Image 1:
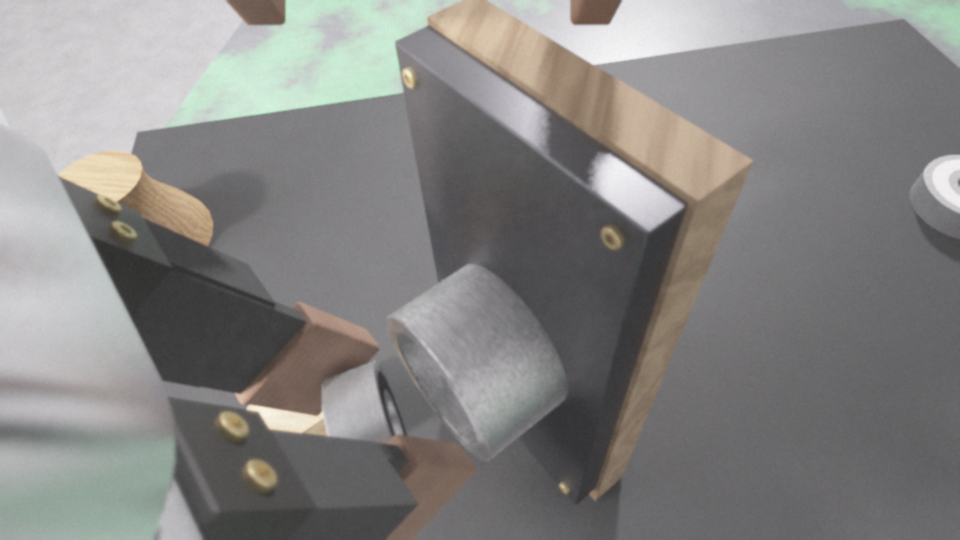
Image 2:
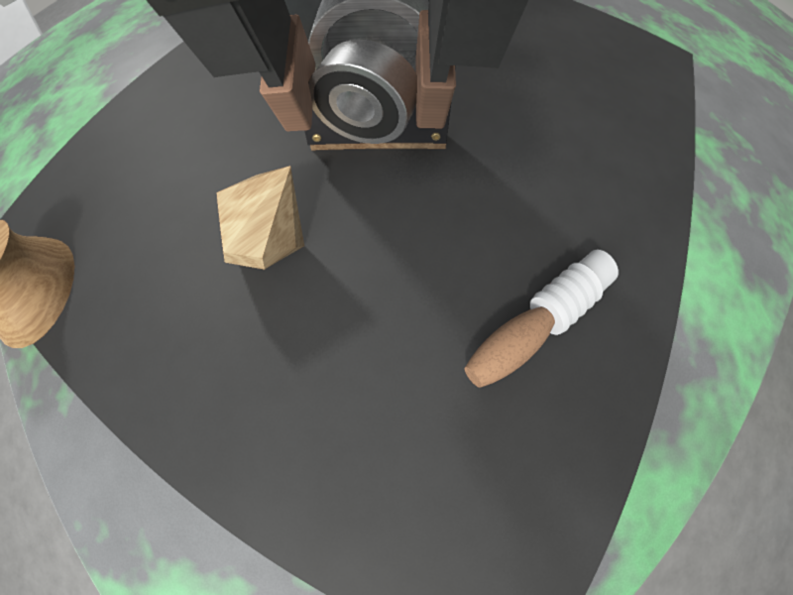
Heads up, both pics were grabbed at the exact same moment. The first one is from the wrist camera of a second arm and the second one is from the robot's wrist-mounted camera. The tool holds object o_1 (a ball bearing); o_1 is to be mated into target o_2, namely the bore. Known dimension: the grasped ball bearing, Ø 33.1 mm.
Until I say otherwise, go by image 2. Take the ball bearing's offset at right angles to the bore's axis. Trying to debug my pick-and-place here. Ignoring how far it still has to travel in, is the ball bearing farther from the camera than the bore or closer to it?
Farther

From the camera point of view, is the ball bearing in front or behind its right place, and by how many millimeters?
Behind, 3.3 mm

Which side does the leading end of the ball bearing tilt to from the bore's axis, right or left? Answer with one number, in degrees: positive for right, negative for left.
19

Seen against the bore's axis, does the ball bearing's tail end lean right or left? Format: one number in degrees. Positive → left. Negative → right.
19

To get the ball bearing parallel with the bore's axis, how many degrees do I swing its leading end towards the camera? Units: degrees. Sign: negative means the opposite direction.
-7

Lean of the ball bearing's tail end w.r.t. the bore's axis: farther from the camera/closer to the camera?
farther

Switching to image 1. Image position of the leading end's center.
[396, 424]

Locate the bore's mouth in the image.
[435, 389]

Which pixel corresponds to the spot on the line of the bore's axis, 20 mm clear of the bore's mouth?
[367, 437]

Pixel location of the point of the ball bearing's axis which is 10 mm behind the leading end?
[358, 438]

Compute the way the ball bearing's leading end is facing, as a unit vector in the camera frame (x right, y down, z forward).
[0.94, -0.33, 0.08]

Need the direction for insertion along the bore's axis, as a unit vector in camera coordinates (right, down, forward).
[0.78, -0.52, 0.34]

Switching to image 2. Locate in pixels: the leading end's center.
[371, 81]

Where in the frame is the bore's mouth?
[372, 53]

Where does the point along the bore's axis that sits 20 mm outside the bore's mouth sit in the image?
[369, 86]

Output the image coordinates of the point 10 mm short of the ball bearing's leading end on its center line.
[359, 100]

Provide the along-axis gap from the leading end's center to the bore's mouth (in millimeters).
12.3 mm

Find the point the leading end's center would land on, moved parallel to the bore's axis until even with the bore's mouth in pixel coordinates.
[372, 61]

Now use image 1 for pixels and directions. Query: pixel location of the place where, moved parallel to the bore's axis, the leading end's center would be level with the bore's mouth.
[436, 395]

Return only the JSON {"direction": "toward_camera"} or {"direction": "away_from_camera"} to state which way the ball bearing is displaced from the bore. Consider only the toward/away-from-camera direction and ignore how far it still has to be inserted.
{"direction": "away_from_camera"}

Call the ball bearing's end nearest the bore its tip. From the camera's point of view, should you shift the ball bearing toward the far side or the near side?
The near side

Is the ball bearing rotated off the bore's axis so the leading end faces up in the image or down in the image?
down

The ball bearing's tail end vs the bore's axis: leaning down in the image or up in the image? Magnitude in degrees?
up, 16°
